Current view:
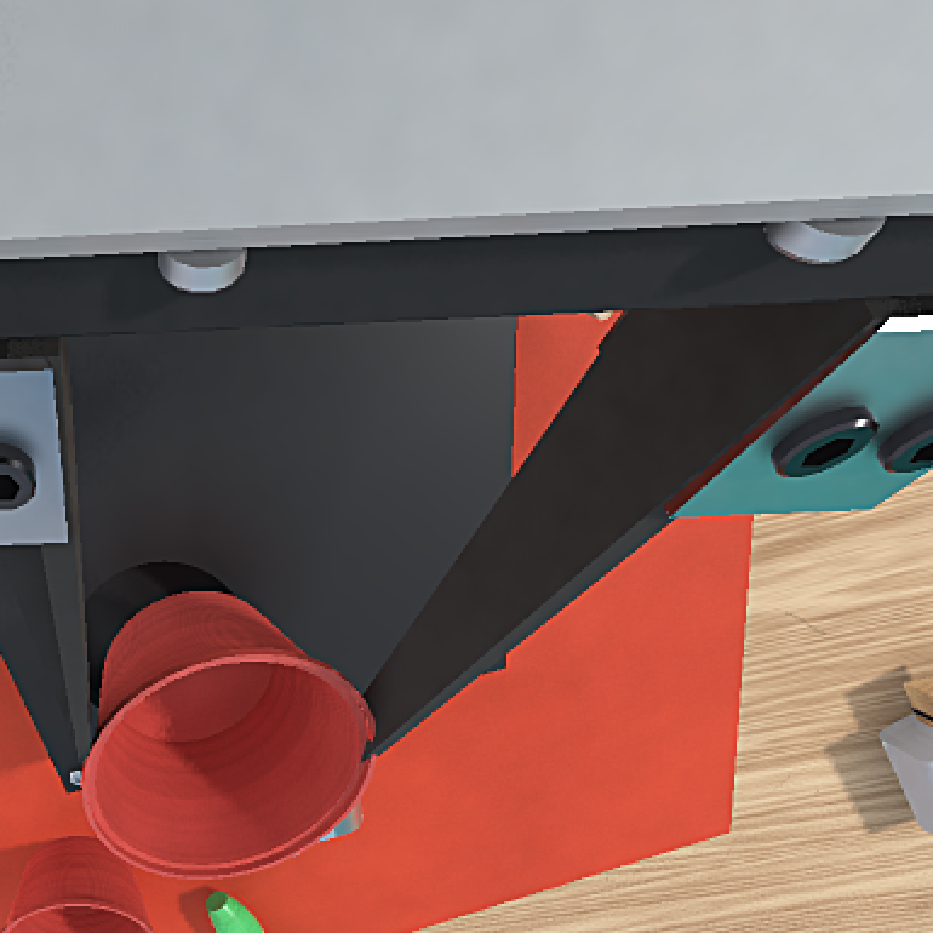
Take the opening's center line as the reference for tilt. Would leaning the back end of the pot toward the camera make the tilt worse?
No
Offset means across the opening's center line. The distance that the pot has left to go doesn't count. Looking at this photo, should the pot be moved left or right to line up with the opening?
It should be moved left.
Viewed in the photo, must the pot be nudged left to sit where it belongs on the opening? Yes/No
Yes
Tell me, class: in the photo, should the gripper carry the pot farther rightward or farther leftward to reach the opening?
It should carry it farther leftward.
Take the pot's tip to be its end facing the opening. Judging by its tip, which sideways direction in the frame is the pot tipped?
Left
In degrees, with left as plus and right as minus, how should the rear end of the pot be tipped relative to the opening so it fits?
+2°
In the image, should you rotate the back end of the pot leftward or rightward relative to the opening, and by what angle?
Leftward, 2°
